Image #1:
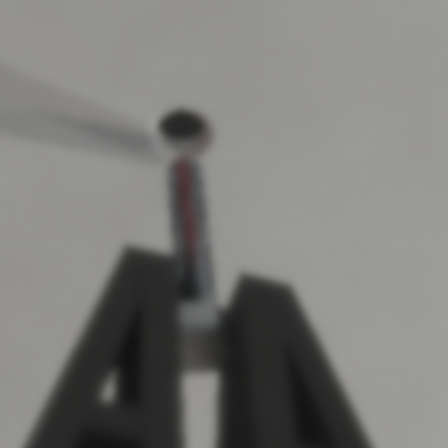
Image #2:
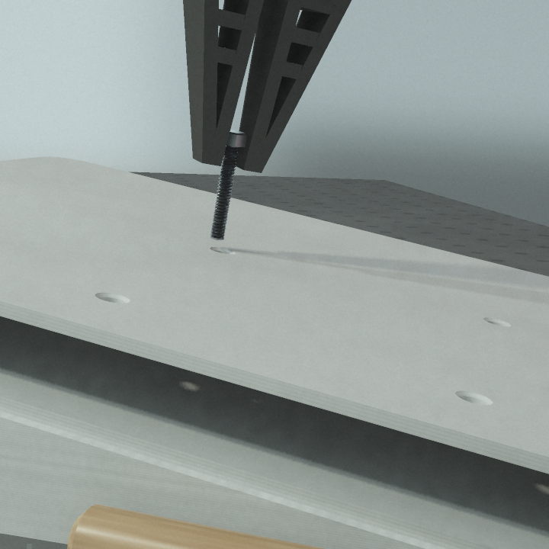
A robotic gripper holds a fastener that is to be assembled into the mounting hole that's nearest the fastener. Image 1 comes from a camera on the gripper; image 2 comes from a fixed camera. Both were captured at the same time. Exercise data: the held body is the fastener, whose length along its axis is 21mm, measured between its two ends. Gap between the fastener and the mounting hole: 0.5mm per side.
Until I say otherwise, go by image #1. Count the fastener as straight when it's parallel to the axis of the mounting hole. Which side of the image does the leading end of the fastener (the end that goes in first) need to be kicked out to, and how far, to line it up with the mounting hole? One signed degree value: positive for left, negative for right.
-2°
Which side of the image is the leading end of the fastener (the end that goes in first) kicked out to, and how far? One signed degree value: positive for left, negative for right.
2°
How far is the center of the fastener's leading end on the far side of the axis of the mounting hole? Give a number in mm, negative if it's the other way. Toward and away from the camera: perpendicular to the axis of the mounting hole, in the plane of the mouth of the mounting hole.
2
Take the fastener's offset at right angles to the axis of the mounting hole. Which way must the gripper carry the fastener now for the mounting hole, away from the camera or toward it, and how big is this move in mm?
Toward the camera, 2 mm.
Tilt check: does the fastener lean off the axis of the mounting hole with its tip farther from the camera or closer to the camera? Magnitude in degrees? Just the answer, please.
1 degree closer
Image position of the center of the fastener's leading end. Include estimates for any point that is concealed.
(185, 170)
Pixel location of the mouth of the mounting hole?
(181, 134)
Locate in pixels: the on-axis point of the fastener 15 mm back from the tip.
(195, 293)
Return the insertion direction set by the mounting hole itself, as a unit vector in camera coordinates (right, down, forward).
[-0.01, -0.55, 0.84]
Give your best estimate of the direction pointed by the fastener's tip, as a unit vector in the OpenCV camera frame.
[-0.06, -0.55, 0.83]
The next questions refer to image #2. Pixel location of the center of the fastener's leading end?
(216, 238)
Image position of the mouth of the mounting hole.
(222, 250)
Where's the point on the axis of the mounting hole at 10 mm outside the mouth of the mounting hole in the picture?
(233, 200)
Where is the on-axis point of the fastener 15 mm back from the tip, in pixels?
(228, 163)
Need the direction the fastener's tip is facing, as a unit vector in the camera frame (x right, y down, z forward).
[-0.17, 0.96, 0.23]
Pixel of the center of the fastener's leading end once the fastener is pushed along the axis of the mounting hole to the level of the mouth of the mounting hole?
(215, 247)
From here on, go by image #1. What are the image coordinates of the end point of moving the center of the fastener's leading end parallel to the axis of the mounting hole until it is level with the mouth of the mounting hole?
(184, 156)
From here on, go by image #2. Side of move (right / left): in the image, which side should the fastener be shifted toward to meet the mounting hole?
Right
